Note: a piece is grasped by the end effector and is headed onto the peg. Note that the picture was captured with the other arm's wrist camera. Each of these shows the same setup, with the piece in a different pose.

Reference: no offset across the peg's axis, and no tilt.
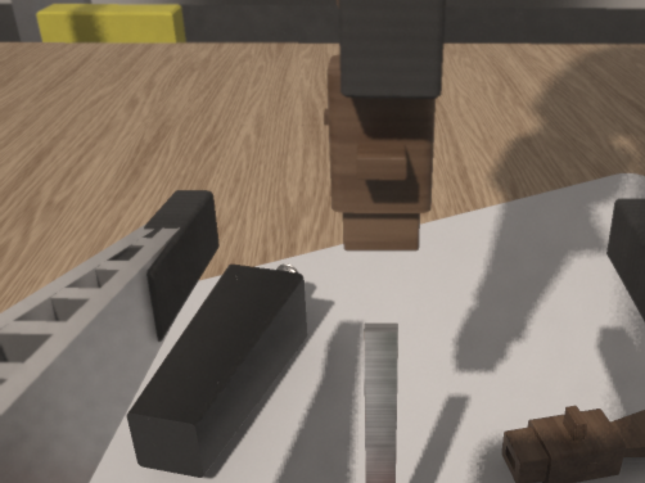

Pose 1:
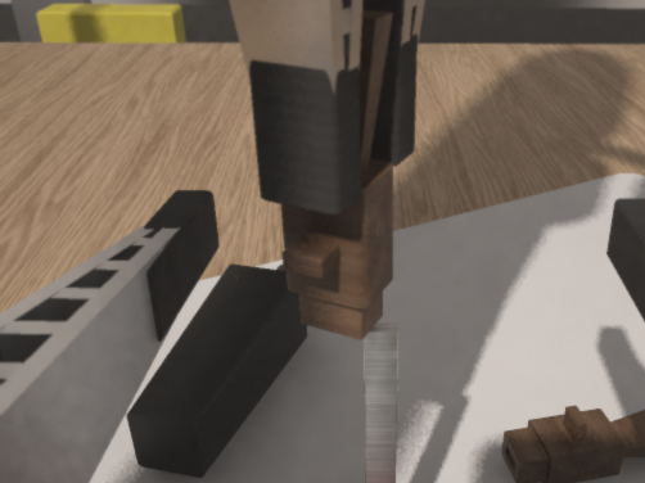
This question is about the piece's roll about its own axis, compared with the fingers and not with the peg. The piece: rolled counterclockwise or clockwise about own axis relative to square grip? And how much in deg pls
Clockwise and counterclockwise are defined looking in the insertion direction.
0°
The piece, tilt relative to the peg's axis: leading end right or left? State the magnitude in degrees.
Right, 1°
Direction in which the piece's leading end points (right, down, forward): [-0.01, 0.87, 0.49]
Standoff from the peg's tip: 1.7 mm

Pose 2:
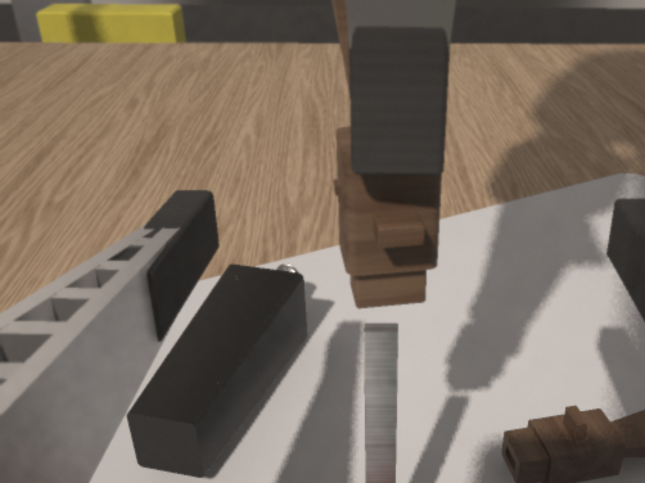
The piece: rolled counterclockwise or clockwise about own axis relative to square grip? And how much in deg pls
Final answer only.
Counterclockwise, 10°
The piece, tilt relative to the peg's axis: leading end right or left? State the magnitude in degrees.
0°
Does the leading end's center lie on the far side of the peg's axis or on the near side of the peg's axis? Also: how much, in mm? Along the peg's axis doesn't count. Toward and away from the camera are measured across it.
Far side, 1.9 mm
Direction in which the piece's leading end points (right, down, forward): [-0.02, 0.87, 0.49]
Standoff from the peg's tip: 6.7 mm

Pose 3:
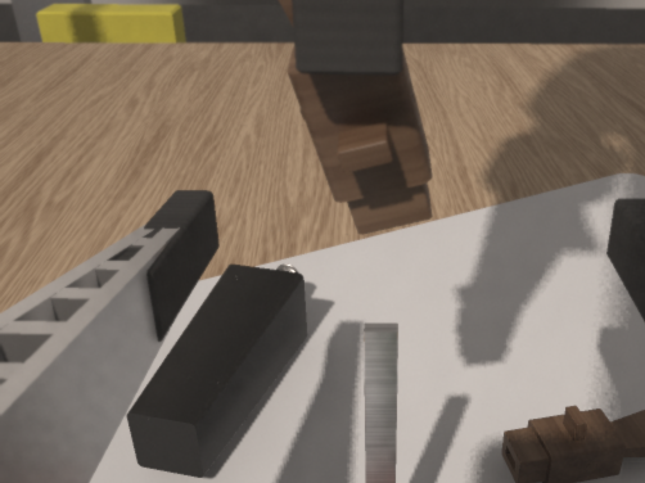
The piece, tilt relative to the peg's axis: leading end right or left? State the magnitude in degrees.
Right, 15°
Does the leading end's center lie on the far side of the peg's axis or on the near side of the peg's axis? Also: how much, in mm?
Far side, 0.2 mm
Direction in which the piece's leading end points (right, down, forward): [0.23, 0.77, 0.60]
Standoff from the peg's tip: 24.6 mm

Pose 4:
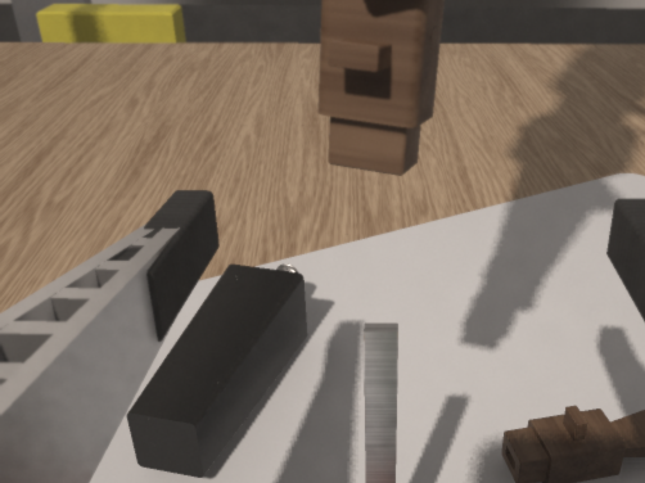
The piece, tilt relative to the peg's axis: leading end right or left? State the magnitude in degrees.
Left, 4°
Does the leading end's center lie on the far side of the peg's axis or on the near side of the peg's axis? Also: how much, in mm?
Far side, 0.1 mm
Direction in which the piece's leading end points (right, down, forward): [-0.09, 0.92, 0.38]
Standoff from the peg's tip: 33.8 mm
